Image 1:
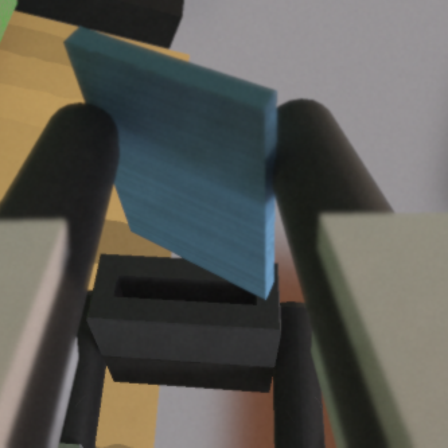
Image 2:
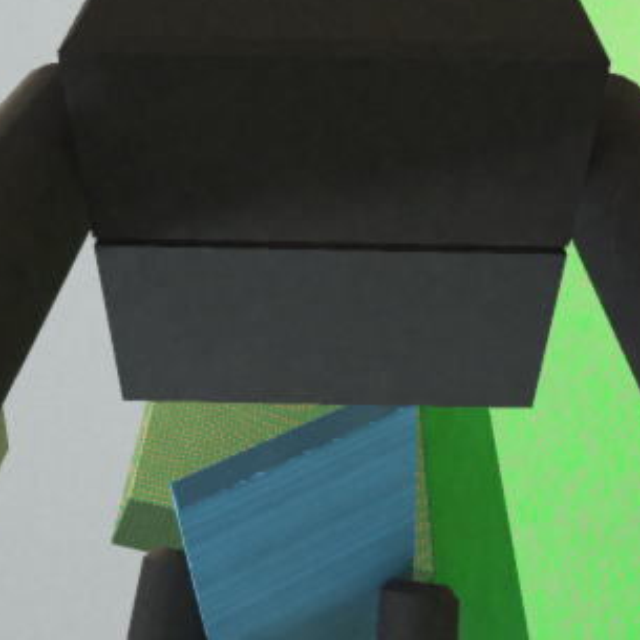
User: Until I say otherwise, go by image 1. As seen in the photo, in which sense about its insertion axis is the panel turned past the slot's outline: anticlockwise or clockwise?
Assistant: clockwise
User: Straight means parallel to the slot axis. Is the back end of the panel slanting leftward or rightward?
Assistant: It slants leftward.
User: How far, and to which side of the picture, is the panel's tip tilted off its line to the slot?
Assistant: 3° to the right
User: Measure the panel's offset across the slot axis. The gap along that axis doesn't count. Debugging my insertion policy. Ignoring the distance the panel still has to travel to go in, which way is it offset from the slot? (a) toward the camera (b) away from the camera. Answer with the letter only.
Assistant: a
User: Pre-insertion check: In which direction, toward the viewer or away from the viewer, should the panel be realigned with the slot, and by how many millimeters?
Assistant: Away from the viewer, 1 mm
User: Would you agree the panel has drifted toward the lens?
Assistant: Yes
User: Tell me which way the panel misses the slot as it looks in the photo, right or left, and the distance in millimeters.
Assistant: Right, 4 millimeters
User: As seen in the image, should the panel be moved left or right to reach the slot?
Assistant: Left
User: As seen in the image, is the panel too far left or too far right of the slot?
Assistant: Too far right
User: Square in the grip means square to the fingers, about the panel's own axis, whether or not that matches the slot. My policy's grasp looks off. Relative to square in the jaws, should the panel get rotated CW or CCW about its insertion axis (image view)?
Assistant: CCW
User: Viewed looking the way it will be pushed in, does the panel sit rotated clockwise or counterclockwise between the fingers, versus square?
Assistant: clockwise
